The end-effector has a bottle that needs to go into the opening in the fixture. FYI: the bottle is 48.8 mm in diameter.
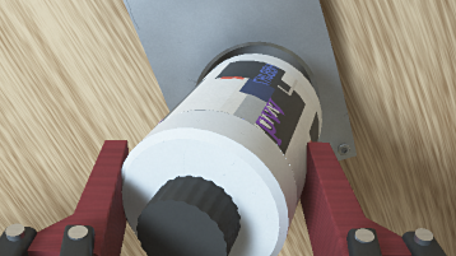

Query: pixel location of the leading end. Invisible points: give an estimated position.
(259, 113)
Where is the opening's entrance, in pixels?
(256, 103)
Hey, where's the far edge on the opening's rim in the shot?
(267, 154)
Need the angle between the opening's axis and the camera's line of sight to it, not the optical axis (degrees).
23°
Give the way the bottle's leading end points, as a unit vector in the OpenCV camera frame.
[0.40, -0.50, 0.77]
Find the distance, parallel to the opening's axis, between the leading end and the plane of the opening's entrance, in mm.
19.9 mm
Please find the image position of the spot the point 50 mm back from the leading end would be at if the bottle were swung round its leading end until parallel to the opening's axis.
(273, 181)
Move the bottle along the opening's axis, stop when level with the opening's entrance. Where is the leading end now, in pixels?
(255, 94)
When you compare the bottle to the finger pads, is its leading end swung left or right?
right
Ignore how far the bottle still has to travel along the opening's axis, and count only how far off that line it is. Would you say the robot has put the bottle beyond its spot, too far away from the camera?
No
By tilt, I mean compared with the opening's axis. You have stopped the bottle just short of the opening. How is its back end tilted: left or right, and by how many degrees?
Left, 18°
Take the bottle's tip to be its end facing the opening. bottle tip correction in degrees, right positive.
-18
